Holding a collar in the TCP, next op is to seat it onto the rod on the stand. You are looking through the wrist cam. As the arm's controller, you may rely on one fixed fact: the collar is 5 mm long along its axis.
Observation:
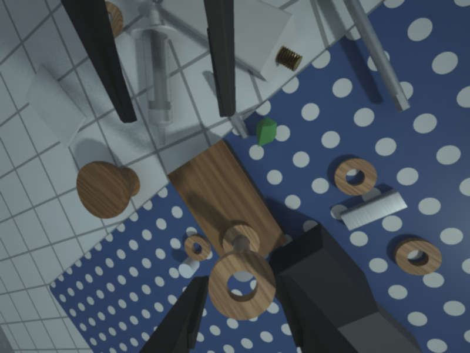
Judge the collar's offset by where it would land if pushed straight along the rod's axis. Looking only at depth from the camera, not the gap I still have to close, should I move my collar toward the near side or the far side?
Toward the far side.

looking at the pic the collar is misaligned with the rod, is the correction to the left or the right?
to the right

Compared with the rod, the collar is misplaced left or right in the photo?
Left

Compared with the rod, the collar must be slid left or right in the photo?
Right
